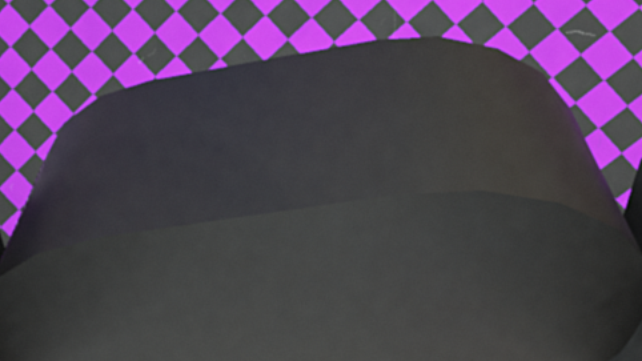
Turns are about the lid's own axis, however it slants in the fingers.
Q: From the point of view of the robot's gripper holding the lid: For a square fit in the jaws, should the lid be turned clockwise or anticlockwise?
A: clockwise
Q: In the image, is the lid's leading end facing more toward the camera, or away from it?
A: away
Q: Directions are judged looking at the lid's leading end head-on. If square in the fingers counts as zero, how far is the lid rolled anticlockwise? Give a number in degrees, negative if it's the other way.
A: -13
